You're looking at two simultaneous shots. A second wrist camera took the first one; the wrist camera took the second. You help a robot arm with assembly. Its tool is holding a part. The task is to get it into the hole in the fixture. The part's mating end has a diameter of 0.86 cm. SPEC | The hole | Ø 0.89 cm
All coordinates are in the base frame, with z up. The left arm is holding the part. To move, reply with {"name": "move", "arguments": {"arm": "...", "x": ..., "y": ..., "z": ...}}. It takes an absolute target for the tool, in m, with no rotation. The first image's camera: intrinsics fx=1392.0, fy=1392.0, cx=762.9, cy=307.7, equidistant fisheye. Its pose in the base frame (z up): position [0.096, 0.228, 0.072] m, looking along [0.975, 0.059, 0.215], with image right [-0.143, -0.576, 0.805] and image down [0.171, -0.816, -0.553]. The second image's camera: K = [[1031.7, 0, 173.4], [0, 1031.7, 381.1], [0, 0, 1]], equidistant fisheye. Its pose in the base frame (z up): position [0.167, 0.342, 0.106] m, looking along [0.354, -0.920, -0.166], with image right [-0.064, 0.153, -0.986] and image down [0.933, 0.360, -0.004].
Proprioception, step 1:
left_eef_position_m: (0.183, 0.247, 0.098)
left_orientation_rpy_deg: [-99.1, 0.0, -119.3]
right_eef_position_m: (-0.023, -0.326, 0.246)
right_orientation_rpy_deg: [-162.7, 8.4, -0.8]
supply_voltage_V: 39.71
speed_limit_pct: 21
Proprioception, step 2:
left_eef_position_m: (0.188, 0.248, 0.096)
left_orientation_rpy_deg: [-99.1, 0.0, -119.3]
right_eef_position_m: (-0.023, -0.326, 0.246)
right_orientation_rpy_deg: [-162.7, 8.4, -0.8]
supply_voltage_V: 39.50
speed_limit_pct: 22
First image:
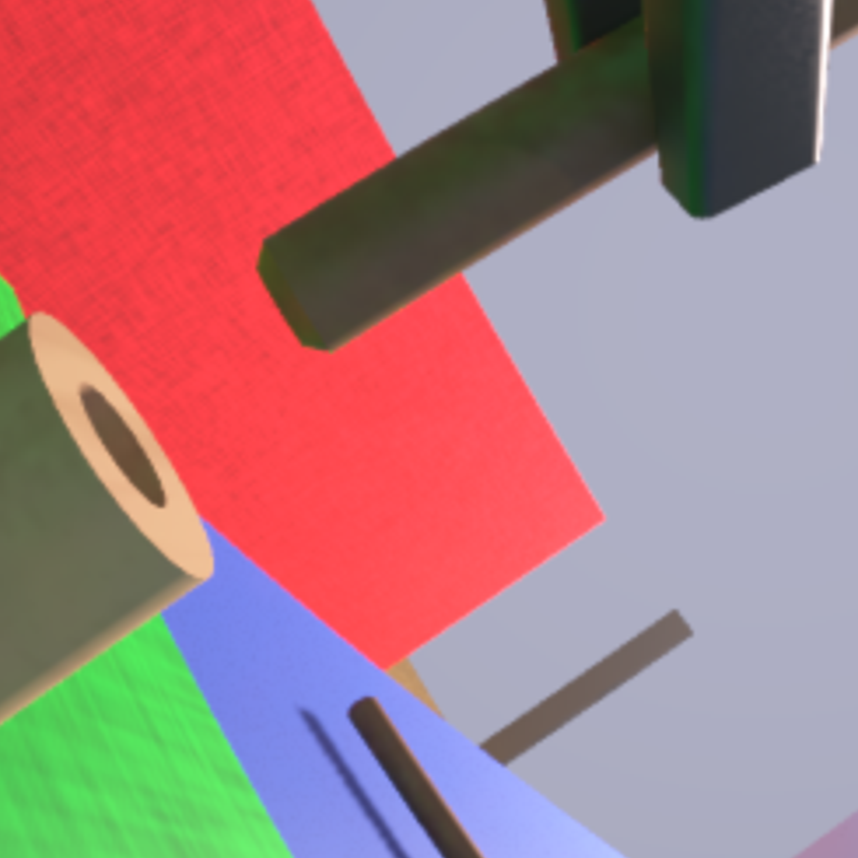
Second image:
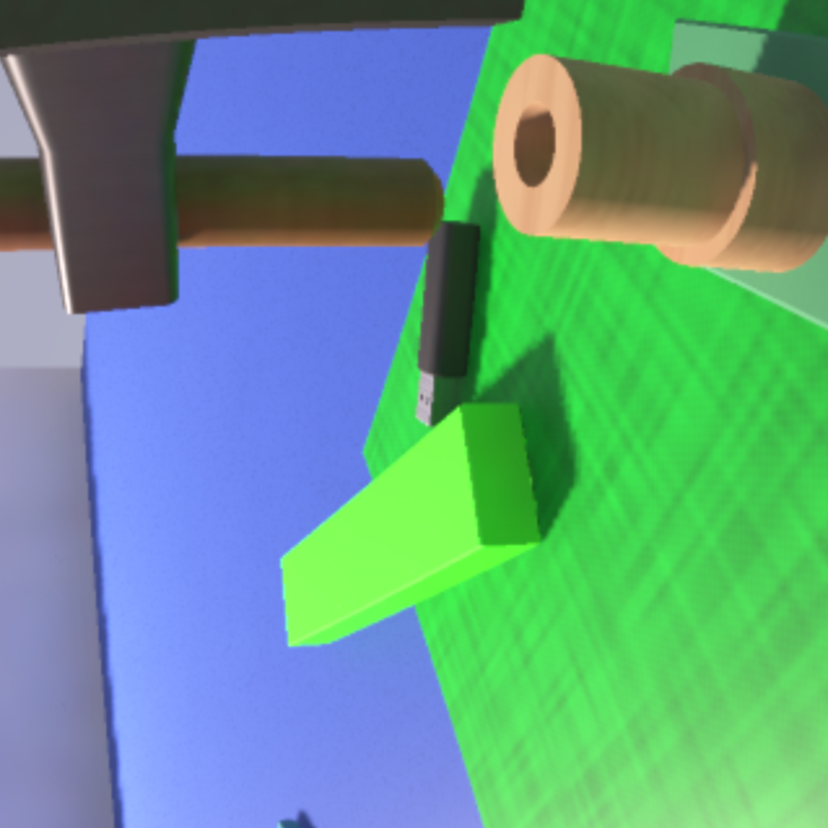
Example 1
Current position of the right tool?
(-0.023, -0.326, 0.246)
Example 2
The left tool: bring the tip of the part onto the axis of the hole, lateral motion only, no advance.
{"name": "move", "arguments": {"arm": "left", "x": 0.182, "y": 0.245, "z": 0.096}}
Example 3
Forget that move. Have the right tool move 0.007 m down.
{"name": "move", "arguments": {"arm": "right", "x": -0.023, "y": -0.326, "z": 0.239}}
